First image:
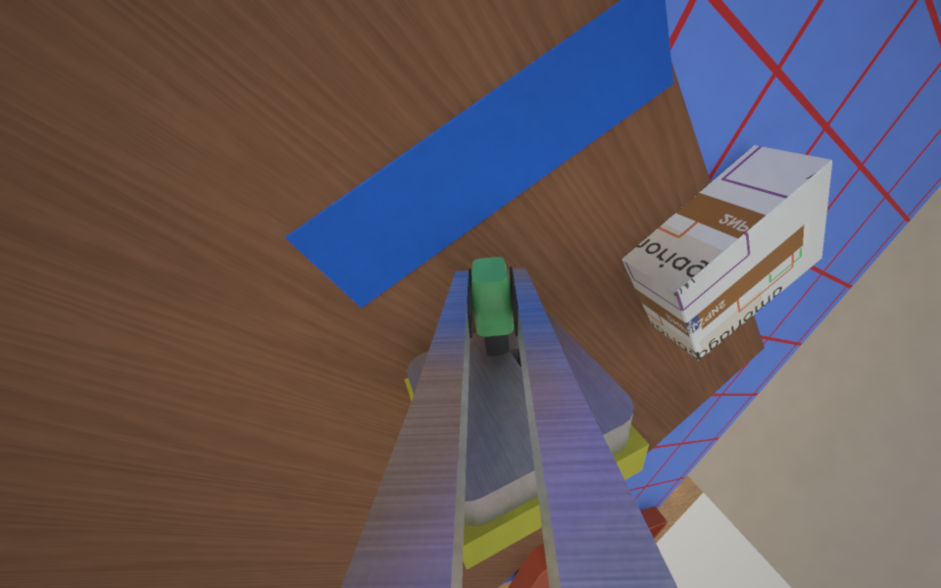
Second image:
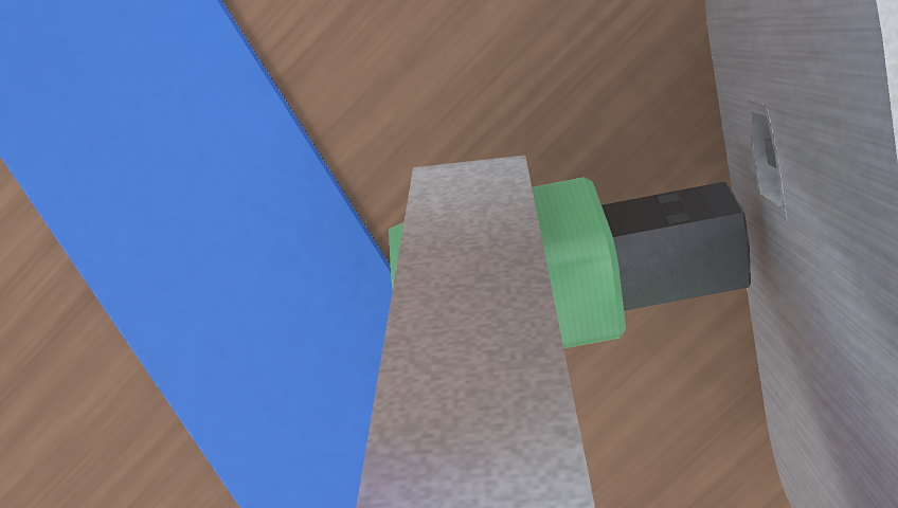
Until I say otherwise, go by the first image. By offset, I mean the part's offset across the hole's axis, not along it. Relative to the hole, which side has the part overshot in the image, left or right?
Left
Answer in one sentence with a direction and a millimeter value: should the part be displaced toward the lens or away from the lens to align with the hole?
It should be displaced 2.7 mm toward the lens.
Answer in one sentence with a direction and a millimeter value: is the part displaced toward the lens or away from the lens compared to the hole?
It is displaced 2.7 mm away from the lens.
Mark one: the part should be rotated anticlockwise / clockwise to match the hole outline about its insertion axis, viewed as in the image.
anticlockwise
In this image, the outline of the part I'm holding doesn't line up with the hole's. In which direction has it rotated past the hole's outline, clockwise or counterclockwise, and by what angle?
Clockwise, 22.8°.
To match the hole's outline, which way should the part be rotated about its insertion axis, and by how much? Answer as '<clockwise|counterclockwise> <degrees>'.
counterclockwise 22.8
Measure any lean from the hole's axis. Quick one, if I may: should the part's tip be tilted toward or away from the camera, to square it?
Toward
